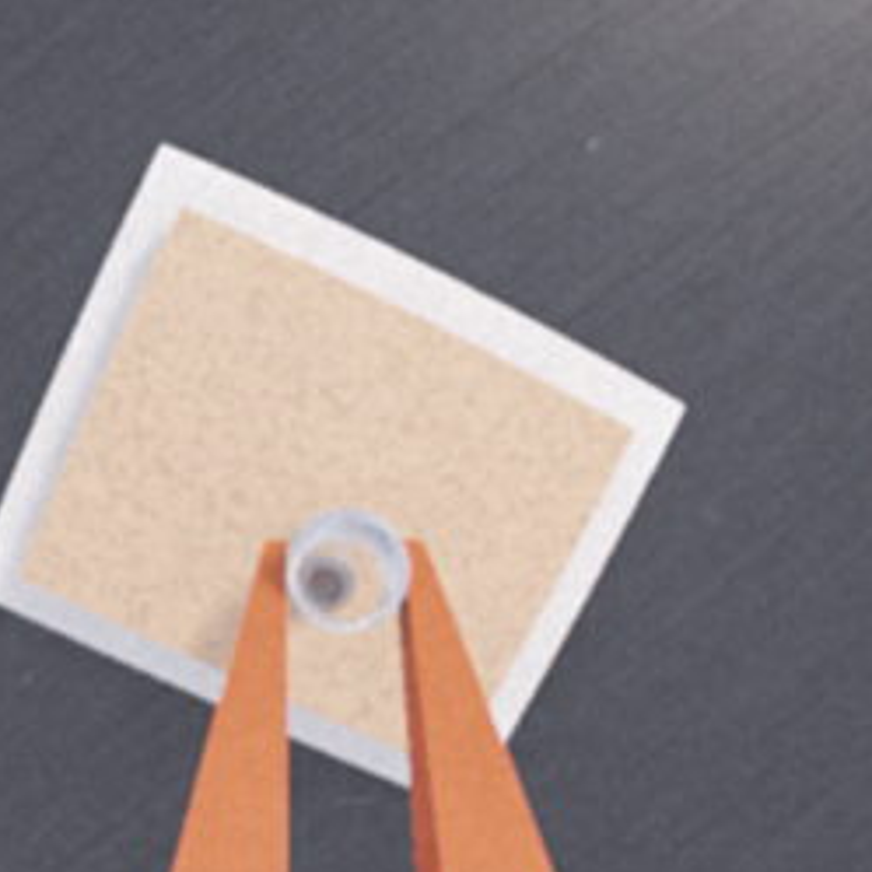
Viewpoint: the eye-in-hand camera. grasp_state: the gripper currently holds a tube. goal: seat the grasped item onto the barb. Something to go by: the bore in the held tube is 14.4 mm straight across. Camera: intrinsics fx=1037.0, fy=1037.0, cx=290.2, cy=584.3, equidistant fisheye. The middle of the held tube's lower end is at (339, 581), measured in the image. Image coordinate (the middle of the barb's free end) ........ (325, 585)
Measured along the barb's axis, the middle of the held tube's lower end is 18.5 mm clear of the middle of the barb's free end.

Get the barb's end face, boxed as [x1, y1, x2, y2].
[295, 556, 354, 613]
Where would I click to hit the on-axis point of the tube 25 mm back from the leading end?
(347, 570)
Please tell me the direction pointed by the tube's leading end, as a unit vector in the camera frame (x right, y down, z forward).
[0.00, 0.06, 1.00]
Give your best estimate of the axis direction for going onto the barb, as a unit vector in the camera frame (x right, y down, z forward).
[0.00, -0.25, 0.97]
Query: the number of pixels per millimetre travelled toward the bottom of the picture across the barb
5.2
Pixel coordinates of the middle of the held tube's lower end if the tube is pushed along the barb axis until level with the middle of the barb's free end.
(335, 556)
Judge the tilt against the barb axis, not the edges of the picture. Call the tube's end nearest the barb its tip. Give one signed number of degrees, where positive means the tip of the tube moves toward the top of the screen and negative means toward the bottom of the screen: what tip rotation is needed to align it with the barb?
18
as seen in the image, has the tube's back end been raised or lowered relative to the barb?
it's been raised.
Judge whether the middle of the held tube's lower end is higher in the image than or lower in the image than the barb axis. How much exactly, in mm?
Higher, 5 mm
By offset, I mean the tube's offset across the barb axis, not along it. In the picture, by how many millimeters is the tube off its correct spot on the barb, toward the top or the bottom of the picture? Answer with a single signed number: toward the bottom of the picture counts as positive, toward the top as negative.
-5 mm
